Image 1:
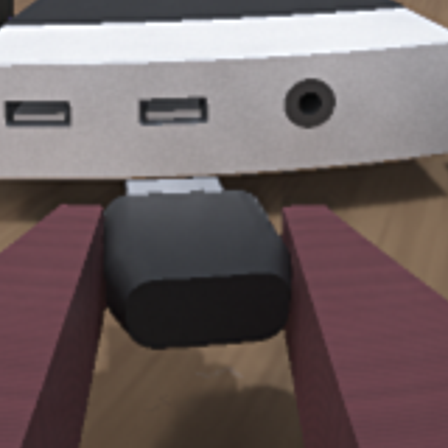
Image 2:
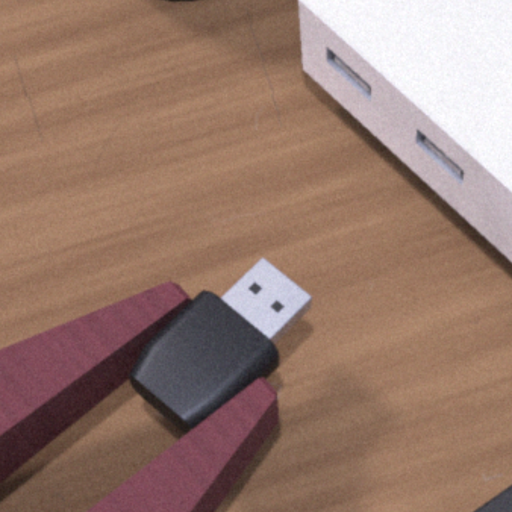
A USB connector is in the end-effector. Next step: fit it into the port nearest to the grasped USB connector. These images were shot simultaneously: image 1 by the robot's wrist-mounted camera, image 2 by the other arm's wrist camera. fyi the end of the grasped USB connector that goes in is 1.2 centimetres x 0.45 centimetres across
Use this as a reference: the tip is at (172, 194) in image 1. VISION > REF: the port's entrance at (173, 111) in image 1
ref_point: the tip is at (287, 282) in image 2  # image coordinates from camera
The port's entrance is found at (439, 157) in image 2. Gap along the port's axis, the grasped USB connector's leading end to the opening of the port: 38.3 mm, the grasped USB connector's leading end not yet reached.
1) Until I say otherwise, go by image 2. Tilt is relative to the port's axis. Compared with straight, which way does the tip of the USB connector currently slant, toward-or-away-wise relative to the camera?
Away from the camera

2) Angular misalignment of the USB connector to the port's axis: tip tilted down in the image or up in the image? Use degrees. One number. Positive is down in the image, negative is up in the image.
-5

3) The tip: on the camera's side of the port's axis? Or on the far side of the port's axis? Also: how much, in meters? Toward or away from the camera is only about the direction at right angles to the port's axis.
0.0002 m to the far side

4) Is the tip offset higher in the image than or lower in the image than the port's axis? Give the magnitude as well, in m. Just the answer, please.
0.0002 m lower

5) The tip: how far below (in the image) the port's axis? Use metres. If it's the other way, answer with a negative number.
+0.0002

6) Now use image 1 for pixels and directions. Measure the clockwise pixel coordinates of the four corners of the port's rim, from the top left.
(137, 99), (207, 96), (208, 123), (139, 126)

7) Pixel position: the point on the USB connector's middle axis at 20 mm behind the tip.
(191, 256)

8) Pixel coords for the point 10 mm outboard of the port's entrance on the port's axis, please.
(172, 128)

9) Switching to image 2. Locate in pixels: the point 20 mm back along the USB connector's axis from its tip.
(211, 357)

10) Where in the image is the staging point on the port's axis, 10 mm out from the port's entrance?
(400, 188)

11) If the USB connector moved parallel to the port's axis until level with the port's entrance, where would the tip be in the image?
(439, 158)

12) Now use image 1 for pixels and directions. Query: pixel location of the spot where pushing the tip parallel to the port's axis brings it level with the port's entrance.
(173, 112)
